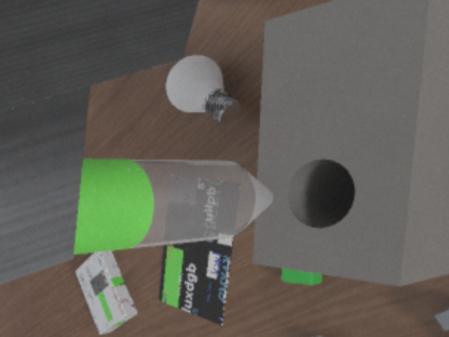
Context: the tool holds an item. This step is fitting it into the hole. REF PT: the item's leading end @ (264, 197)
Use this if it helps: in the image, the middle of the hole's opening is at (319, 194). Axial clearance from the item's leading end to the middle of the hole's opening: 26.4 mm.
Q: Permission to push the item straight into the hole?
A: Yes. It's lined up and straight, so guide it straight in.
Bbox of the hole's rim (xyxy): [287, 159, 355, 228]
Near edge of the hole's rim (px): (355, 191)
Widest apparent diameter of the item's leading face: 18 px
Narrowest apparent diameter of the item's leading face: 16 px
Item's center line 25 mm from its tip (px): (204, 200)
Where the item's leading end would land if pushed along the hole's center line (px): (319, 194)
